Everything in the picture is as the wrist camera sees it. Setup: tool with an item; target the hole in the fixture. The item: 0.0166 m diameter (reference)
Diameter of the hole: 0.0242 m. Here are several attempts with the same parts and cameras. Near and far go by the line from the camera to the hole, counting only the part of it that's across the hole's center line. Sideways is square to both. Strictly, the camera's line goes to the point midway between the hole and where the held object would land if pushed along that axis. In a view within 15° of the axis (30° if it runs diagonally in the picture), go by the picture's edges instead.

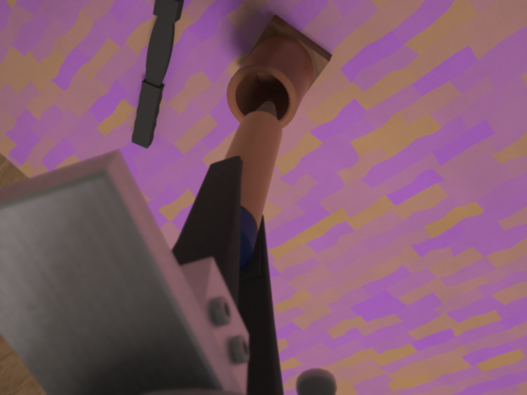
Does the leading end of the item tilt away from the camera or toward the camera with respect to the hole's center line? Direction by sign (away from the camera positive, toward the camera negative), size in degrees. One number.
6.2

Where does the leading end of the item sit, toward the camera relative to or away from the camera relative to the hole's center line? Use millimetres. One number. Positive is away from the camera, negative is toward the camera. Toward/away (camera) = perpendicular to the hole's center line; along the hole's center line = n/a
-3.8

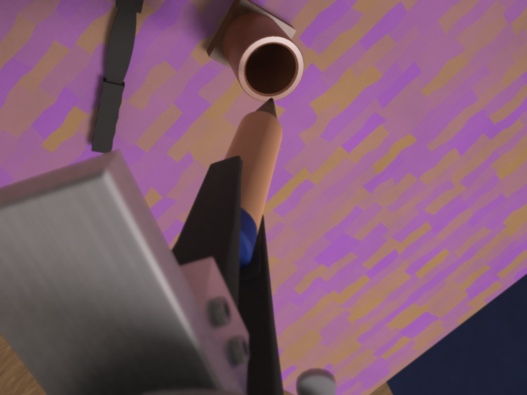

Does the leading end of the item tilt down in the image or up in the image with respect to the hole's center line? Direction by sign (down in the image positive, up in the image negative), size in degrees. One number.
3.0

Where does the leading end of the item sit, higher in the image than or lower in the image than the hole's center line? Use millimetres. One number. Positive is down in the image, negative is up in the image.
3.8
